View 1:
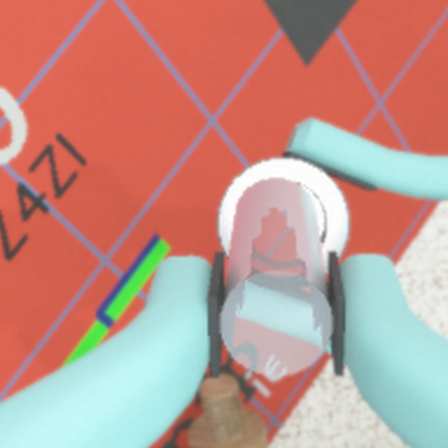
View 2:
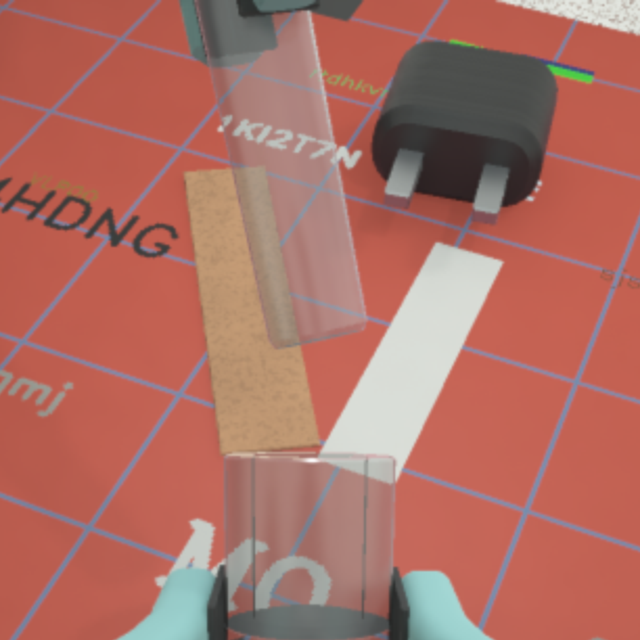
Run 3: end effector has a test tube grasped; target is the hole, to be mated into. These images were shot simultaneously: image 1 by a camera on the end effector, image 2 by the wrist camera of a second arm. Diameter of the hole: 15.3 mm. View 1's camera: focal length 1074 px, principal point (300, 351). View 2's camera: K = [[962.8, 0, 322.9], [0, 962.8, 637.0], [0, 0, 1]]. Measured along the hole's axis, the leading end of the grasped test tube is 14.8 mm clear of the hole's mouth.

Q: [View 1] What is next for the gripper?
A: Swing the test tube's rear end 14° up in the image, pivoting on its tip. Shift the test tube 0.12 cm right and 0.17 cm down in the image. Then guide it straight in.
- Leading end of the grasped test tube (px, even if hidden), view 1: (275, 216)
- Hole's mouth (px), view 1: (283, 224)
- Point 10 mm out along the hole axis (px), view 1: (283, 226)
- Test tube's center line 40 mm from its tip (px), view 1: (276, 301)
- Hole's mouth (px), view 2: (309, 455)
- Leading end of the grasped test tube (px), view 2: (319, 339)
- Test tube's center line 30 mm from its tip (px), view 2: (268, 84)
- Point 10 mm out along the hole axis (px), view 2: (310, 376)
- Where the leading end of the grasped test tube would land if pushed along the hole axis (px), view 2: (318, 454)
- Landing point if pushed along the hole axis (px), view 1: (276, 214)
